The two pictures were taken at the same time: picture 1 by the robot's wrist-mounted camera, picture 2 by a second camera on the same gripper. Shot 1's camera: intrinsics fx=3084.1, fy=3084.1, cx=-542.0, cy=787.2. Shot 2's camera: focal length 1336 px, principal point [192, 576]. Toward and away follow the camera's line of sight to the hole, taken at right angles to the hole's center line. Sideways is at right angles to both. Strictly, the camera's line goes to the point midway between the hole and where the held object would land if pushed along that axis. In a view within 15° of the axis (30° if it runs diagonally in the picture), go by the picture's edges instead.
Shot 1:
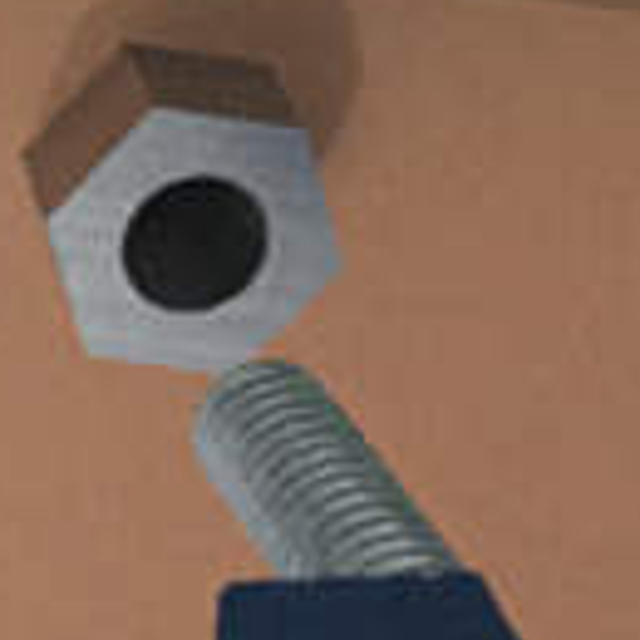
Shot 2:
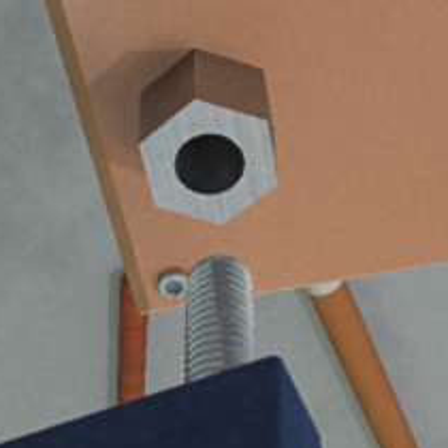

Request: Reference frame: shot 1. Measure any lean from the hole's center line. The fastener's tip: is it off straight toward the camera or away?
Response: Toward, by 4°.
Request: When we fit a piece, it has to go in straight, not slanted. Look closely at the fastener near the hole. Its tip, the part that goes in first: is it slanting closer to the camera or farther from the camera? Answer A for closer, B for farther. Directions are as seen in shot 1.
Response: A
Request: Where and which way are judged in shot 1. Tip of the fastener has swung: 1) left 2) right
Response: 1
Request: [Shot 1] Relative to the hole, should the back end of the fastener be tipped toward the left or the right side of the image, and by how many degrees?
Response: Toward the left side, 7 degrees
